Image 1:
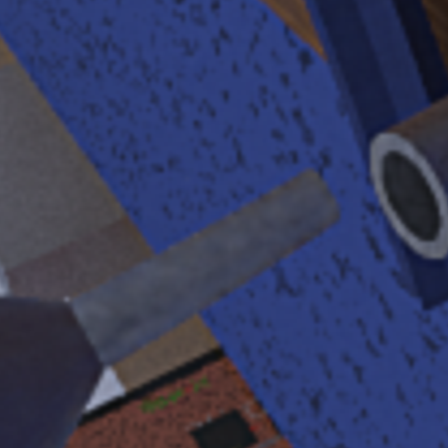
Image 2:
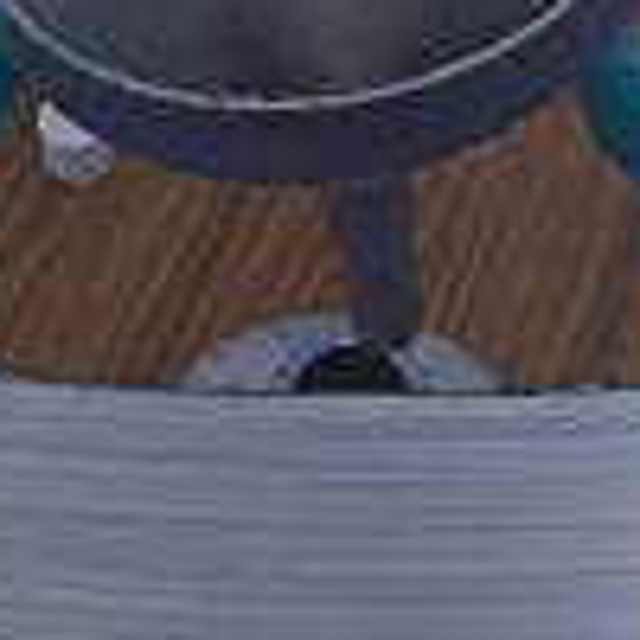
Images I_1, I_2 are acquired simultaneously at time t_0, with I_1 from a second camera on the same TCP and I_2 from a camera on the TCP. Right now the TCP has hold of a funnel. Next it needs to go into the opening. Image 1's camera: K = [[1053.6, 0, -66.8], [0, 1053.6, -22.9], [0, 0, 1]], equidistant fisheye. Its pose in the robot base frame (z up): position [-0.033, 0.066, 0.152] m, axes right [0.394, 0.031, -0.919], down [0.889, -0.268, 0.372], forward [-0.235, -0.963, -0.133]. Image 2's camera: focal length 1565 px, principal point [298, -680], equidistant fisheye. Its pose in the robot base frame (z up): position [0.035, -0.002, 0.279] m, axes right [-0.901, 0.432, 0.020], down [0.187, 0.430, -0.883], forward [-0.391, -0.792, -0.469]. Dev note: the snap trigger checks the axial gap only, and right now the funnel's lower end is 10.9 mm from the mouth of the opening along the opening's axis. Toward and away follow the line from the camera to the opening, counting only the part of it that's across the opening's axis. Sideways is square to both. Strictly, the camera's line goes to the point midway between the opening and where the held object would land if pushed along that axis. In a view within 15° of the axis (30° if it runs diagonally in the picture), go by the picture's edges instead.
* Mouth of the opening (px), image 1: [409, 196]
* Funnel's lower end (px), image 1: [324, 194]
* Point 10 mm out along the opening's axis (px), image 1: [354, 228]
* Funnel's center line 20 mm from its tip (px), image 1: [204, 267]
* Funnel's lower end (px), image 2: [387, 324]
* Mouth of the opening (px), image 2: [351, 394]
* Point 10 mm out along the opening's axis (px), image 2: [355, 364]
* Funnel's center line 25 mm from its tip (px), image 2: [369, 218]
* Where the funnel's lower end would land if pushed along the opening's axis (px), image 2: [382, 358]
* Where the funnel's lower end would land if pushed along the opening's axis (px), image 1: [384, 161]

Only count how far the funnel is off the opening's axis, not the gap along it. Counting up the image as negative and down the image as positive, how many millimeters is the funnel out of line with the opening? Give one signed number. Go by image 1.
-6.3 mm

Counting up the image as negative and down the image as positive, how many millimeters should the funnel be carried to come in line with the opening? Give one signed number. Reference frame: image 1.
+6.3 mm

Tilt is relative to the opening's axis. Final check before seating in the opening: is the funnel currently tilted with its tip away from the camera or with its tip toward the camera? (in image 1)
It is tilted with its tip 9° toward the camera.

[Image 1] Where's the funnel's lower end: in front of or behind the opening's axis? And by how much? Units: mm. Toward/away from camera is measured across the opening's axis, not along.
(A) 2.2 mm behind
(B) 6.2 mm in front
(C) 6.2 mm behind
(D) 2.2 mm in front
A

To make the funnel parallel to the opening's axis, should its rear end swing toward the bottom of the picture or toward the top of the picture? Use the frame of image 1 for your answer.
Up

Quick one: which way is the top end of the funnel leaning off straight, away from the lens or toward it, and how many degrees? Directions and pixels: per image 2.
Away from the lens, 4°

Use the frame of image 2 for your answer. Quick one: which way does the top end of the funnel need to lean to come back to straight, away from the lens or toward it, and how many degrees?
Toward the lens, 4°
